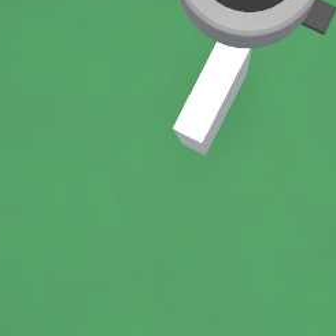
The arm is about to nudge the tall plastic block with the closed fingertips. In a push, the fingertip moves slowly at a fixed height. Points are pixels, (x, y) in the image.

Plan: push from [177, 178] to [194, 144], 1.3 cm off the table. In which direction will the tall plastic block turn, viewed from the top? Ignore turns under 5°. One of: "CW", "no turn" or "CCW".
no turn
